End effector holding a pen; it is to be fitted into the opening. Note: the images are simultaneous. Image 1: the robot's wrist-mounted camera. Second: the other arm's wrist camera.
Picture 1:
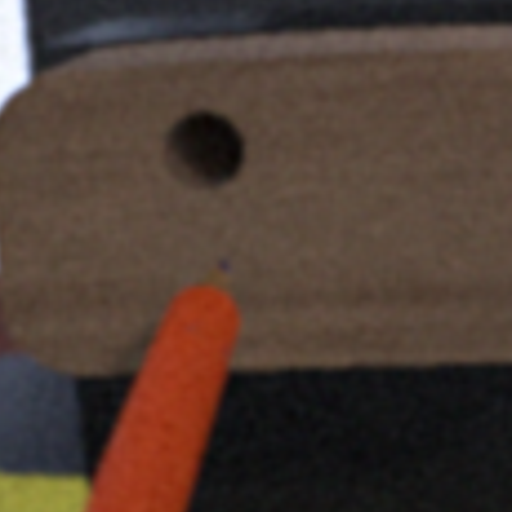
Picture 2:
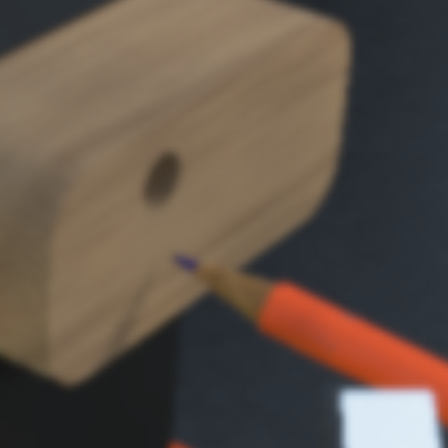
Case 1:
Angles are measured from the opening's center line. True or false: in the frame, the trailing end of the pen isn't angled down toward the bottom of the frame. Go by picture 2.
False
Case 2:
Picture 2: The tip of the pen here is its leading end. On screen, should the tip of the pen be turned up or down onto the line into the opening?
down
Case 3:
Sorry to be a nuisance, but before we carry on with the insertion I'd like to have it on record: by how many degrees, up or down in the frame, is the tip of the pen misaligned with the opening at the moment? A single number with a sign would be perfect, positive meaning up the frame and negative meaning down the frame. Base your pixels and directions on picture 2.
+4°
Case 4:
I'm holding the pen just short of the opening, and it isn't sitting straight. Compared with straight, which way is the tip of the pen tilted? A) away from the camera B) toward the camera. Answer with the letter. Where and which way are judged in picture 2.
B
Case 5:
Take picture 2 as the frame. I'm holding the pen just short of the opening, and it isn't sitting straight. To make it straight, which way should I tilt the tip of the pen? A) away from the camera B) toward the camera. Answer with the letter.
A
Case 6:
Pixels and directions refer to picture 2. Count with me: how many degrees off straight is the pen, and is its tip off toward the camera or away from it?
5 degrees, toward the camera.
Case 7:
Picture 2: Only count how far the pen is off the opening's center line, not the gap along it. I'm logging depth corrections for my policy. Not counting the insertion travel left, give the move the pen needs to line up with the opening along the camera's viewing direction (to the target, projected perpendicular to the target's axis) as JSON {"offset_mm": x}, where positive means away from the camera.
{"offset_mm": -8.8}
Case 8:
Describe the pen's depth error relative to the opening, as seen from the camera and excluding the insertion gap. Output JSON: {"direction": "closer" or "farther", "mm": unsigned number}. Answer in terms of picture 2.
{"direction": "farther", "mm": 8.8}
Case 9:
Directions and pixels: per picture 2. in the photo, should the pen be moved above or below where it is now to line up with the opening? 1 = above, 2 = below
1
